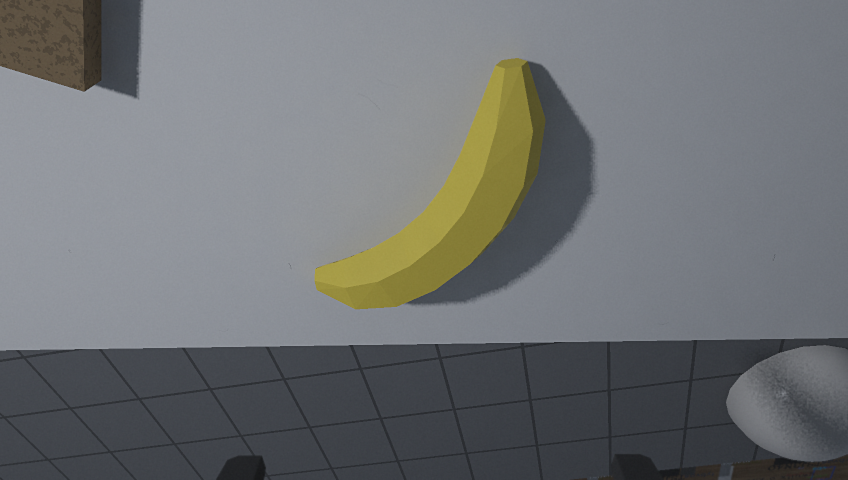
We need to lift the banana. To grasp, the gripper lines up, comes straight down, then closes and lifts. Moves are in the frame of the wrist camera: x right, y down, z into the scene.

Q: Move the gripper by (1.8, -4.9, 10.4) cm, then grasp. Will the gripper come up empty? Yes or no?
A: Yes

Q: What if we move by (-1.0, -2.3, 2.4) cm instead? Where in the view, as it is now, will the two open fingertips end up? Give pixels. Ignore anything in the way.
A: (249, 321) and (531, 318)

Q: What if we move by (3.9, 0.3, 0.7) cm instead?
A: (465, 461) and (794, 460)
